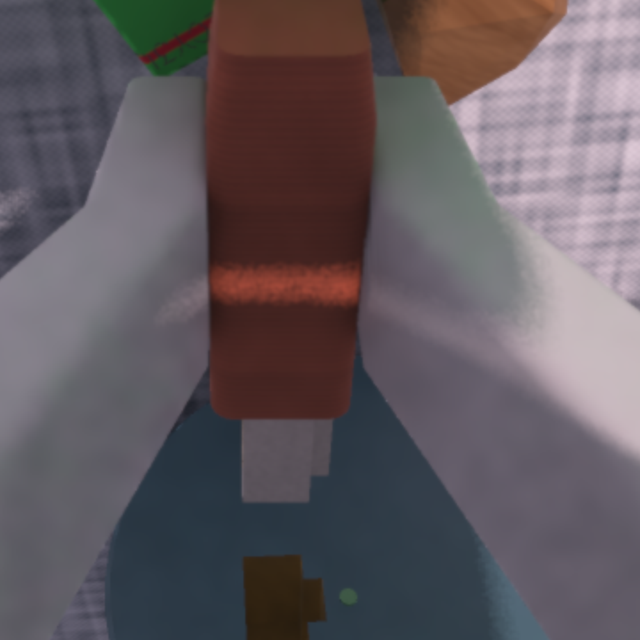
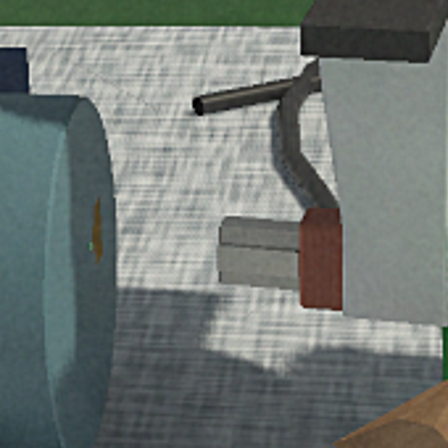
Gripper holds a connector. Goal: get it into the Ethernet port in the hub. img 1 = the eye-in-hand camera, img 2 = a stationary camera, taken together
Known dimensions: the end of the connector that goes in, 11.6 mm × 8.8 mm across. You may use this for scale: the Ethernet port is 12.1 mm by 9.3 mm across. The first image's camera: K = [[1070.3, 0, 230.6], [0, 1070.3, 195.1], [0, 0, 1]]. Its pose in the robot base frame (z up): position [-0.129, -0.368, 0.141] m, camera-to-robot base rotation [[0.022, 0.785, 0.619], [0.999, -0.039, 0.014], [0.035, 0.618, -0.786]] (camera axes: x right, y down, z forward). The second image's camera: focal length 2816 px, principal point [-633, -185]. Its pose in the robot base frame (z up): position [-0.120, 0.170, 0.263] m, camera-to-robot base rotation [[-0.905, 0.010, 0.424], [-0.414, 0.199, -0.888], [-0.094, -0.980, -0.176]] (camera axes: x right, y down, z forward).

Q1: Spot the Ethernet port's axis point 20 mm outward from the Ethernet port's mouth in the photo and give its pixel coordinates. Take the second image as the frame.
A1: [203, 236]
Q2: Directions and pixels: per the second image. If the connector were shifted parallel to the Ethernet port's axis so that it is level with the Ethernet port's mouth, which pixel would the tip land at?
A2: [98, 242]
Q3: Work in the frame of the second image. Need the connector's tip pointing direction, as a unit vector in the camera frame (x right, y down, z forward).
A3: [-0.90, -0.02, 0.44]
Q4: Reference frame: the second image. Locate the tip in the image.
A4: [221, 249]
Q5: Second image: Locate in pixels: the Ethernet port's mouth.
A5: [98, 231]
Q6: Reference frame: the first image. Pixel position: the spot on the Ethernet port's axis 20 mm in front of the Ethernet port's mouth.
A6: [275, 496]
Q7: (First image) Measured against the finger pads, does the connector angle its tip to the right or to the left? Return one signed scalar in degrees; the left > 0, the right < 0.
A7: 0.0
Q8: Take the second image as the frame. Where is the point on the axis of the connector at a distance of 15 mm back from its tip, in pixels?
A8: [303, 256]
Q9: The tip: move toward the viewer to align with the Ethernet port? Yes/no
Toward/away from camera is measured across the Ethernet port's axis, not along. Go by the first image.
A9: Yes
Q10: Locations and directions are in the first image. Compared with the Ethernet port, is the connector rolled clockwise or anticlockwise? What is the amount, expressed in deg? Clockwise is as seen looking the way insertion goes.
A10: 2.0 degrees clockwise
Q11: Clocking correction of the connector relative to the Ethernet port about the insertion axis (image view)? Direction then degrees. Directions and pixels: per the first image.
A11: CCW 2.0 deg
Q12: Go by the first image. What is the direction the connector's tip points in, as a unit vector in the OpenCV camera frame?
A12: [0.00, 0.80, 0.59]
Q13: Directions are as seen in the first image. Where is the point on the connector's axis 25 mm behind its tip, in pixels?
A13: [280, 277]
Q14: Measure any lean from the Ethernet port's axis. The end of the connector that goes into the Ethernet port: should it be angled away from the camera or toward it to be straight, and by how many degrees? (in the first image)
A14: Away from the camera, 1.8°
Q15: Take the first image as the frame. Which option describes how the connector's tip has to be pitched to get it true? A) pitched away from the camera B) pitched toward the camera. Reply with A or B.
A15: A
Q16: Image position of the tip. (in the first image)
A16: [273, 458]
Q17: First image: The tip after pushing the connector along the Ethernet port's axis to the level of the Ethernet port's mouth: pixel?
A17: [273, 583]
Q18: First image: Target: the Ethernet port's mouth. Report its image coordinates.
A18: [275, 601]
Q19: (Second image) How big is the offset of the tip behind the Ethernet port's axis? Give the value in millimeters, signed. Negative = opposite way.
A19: 0.8
